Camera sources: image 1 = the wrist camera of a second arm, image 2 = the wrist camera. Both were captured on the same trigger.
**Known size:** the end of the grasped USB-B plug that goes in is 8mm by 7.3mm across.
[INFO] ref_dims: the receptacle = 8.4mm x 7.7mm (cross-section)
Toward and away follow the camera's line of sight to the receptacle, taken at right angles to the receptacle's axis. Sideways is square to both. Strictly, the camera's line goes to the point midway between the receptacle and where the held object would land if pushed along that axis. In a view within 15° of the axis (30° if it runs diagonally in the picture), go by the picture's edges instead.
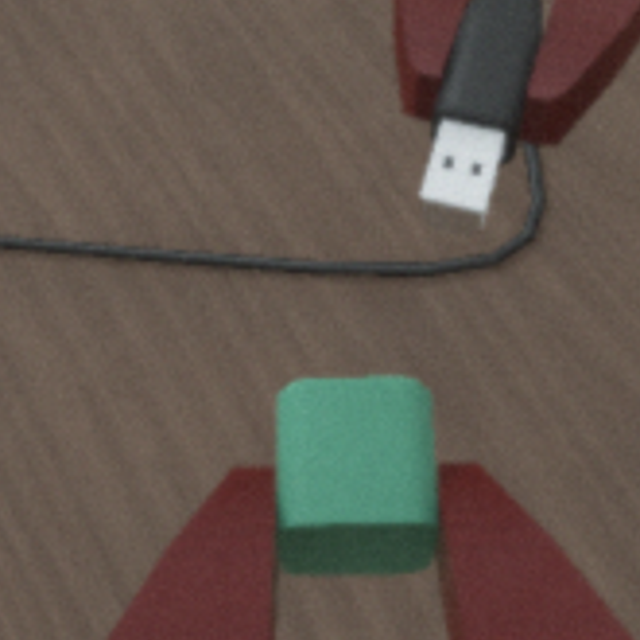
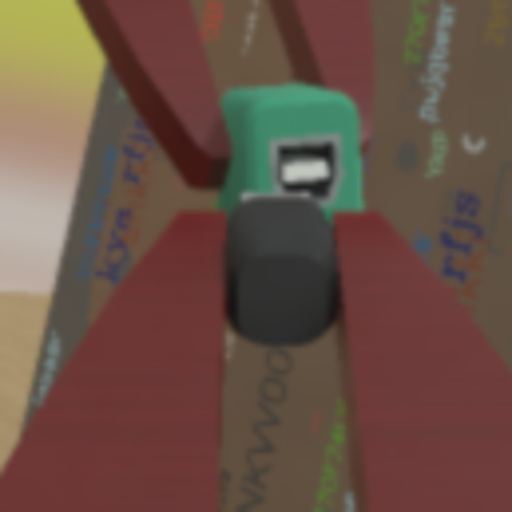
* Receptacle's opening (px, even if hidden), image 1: (353,408)
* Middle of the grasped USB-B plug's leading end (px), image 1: (450,219)
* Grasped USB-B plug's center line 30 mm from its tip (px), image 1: (502,31)
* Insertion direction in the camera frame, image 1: [0.03, 0.86, -0.51]
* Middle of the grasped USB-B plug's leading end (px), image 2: (275,223)
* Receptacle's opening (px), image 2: (306,172)
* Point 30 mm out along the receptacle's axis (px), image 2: (391,205)
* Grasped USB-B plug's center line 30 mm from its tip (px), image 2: (281,286)
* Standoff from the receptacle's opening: 25 mm
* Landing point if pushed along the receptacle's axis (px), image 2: (218,192)
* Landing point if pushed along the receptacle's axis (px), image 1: (464,411)
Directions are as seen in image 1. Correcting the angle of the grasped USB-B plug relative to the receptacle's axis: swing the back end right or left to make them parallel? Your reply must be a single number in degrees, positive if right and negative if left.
-17
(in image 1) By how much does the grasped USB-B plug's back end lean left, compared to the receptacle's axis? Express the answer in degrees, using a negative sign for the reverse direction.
-17
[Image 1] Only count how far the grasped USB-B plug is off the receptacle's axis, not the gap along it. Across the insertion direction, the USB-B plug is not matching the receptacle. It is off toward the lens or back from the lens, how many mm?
Back from the lens, 3 mm.
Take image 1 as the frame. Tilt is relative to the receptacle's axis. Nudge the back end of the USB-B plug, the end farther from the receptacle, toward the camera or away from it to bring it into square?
Toward the camera
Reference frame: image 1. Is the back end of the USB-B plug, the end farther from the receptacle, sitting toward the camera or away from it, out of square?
Away from it
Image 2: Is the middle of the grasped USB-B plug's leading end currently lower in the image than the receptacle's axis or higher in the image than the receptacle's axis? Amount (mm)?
Lower, 8 mm
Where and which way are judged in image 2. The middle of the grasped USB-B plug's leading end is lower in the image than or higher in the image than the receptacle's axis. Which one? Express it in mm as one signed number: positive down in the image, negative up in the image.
+8
